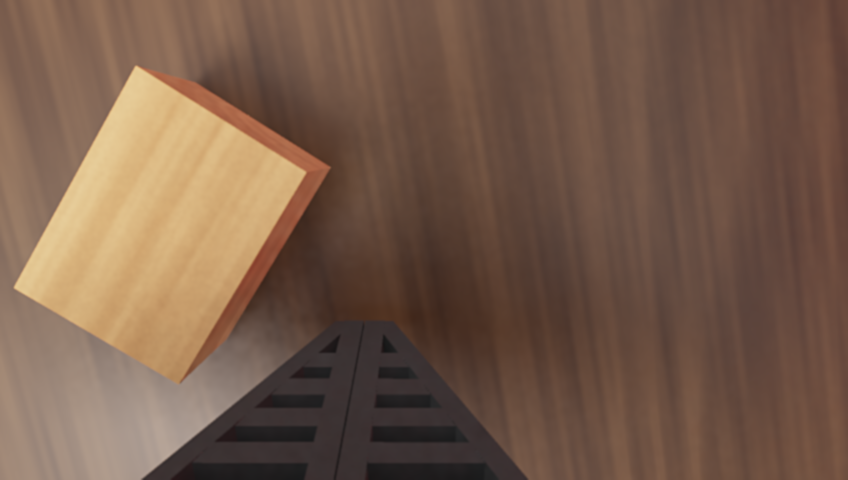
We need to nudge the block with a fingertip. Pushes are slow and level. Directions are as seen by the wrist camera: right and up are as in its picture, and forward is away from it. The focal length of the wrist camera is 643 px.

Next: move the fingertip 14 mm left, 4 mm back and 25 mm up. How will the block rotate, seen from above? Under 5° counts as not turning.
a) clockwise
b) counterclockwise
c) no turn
b
